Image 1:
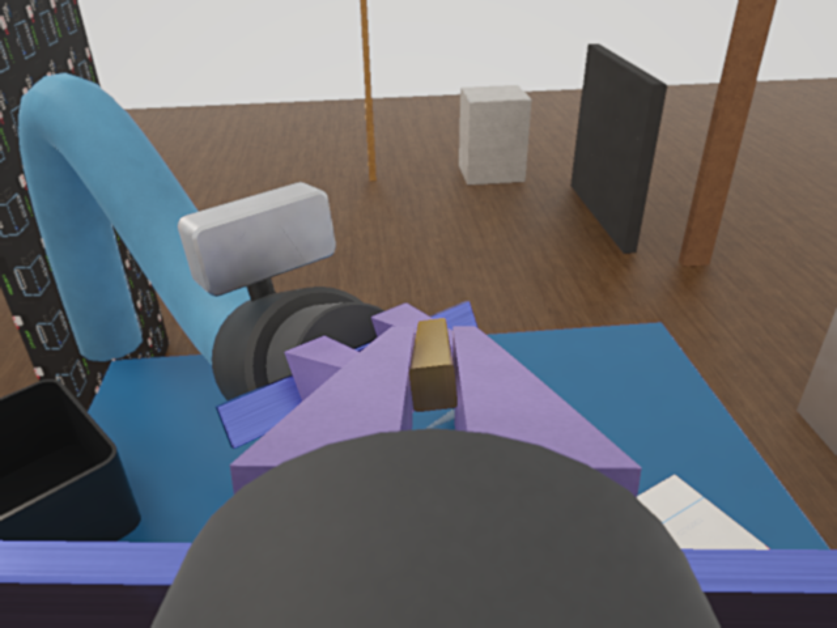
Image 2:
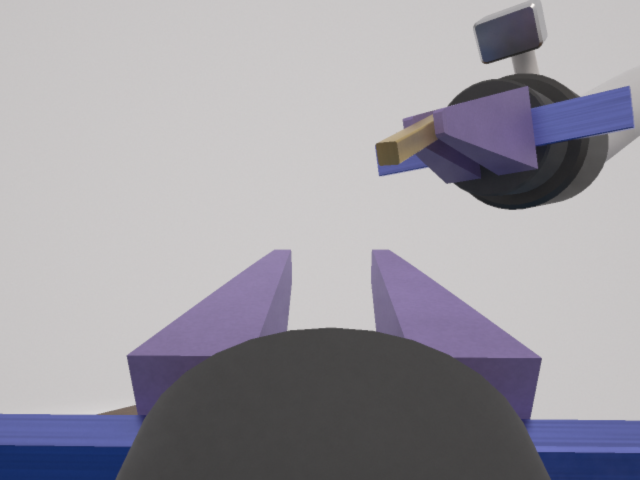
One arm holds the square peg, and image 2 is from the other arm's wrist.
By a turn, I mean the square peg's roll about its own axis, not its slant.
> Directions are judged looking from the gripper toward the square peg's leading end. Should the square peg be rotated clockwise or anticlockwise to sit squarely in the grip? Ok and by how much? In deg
clockwise, 6.9°
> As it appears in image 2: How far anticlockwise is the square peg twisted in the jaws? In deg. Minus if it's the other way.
-6.9
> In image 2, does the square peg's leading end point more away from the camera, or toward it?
toward
